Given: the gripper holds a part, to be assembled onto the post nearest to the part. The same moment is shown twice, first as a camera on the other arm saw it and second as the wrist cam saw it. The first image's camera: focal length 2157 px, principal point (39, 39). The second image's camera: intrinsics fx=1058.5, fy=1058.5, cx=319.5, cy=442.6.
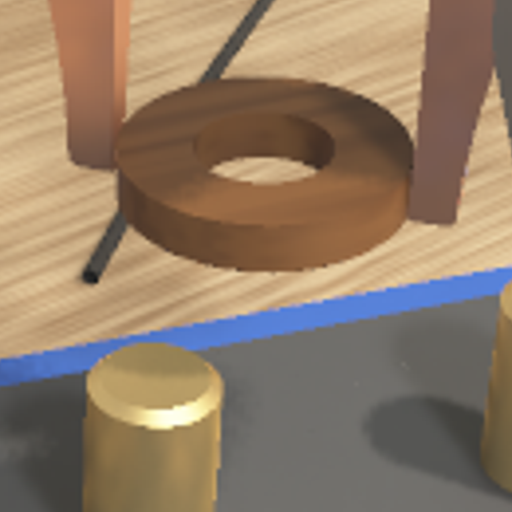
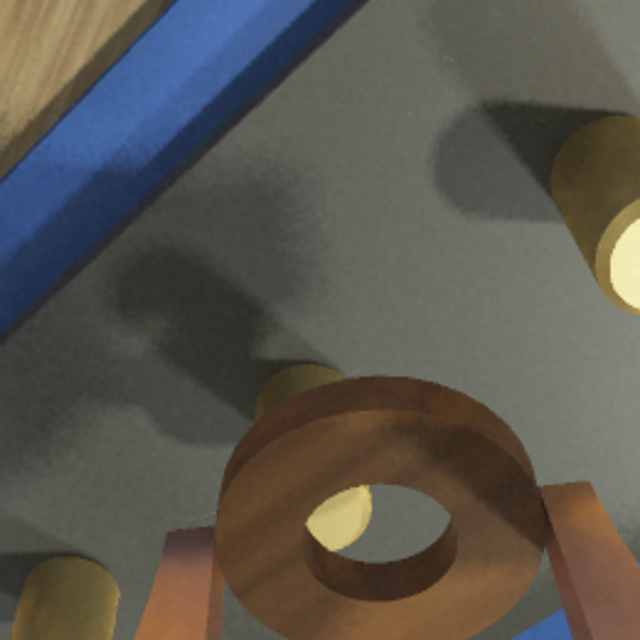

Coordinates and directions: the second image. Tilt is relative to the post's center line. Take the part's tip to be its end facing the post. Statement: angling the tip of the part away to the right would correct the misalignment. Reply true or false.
false
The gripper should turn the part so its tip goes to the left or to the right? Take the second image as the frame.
So the tip goes to the left.
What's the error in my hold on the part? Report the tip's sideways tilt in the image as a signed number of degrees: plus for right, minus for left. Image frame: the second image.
3°
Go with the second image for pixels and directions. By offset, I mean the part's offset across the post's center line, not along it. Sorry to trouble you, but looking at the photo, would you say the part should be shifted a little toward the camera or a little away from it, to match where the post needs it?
away
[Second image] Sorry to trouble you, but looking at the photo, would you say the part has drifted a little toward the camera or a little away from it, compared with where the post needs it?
toward
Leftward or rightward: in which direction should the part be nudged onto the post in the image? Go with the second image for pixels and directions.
Leftward
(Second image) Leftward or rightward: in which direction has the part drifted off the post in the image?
Rightward
